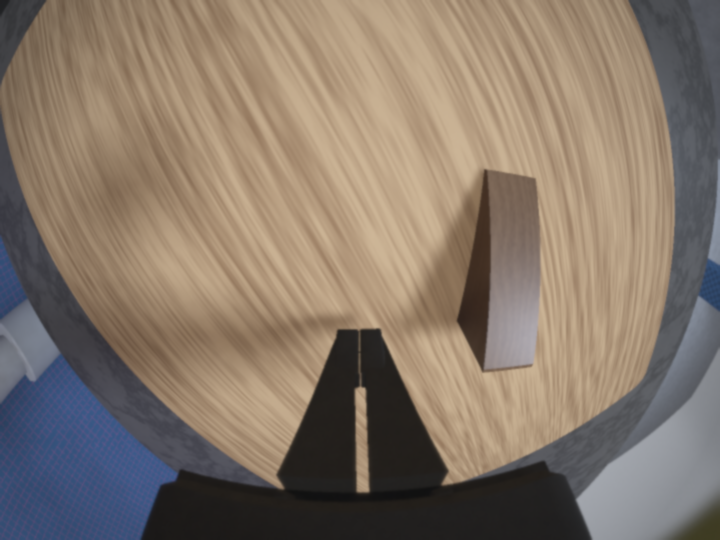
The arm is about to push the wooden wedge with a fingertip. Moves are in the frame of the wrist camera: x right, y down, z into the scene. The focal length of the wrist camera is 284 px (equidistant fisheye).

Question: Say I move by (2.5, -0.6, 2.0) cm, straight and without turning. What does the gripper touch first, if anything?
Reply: The table

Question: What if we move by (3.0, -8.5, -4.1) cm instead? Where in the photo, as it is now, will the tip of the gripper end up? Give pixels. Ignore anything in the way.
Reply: (447, 105)

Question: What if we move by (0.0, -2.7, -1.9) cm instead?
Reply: (358, 276)

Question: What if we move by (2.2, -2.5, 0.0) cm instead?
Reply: (410, 280)
